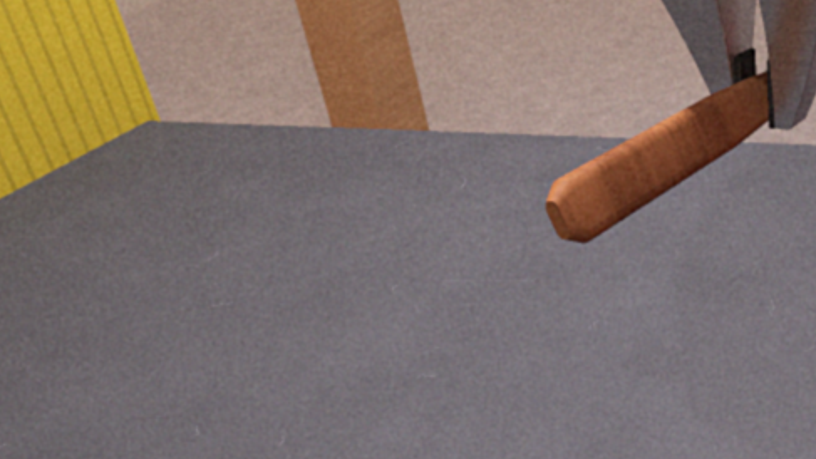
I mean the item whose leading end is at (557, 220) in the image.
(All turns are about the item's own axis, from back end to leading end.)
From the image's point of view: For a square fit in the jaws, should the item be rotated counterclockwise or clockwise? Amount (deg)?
clockwise, 23°
